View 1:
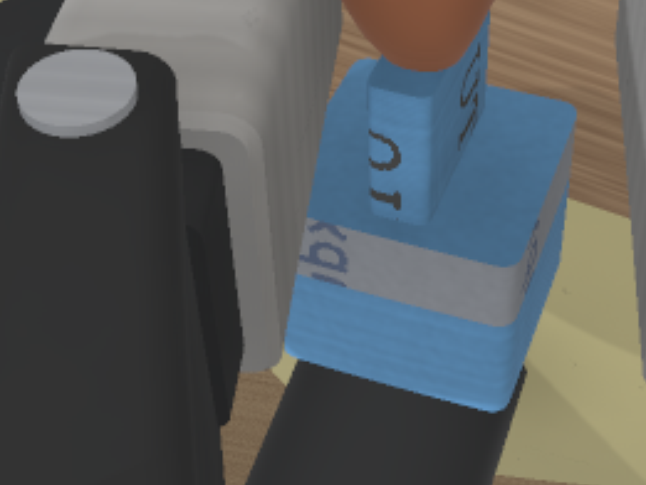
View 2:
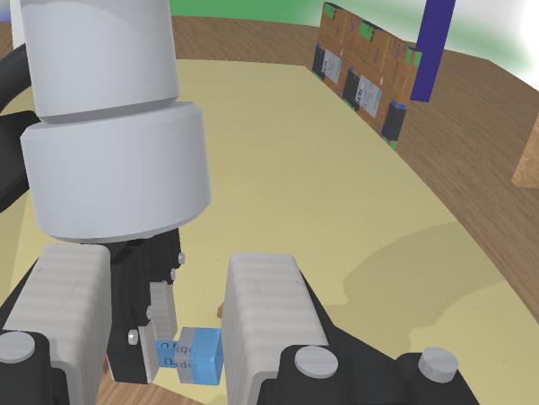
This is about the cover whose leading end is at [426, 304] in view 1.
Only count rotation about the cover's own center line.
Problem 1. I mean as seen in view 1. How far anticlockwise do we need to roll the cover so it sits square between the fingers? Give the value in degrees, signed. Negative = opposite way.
+15
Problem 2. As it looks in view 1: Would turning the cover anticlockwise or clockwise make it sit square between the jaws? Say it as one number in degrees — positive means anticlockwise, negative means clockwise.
+15
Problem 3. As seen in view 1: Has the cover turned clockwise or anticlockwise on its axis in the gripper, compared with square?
clockwise
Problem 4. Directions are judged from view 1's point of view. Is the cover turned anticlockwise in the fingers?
no
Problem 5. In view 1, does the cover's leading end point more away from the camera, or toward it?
away
